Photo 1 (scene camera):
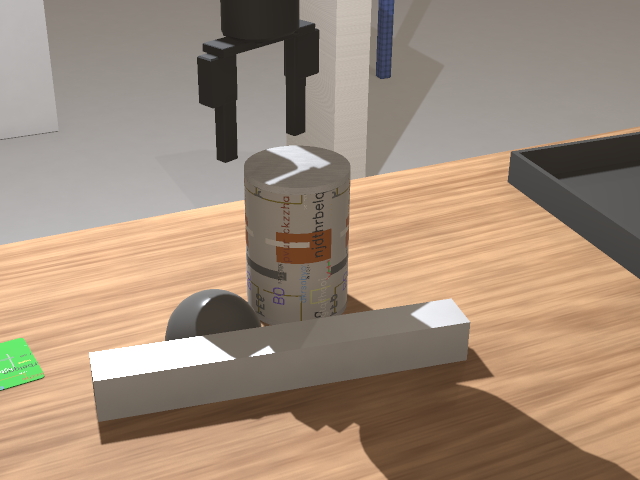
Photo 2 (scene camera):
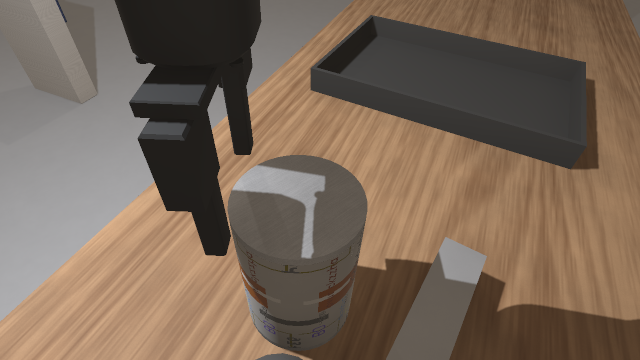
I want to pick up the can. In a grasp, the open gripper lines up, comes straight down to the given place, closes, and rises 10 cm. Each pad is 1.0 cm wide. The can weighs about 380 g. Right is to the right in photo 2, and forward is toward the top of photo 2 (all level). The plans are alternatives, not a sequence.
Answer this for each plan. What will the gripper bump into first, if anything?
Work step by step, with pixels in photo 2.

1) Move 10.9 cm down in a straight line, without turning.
Path of the gripper's tip: (232, 190) to (253, 292)
Height above the table: 11.6 cm to 0.7 cm
After 8.2 cm, the body of the gripper hits the can at (259, 164).
Answer: The can

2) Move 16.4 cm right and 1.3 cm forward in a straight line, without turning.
Path of the gripper's tip: (232, 190) to (532, 179)
Height above the table: 11.6 cm to 11.6 cm
Nothing is in the way.
Answer: Nothing

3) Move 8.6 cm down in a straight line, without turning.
Path of the gripper's tip: (232, 190) to (249, 276)
Height above the table: 11.6 cm to 2.9 cm
After 8.2 cm, the body of the gripper hits the can at (259, 164).
Answer: The can
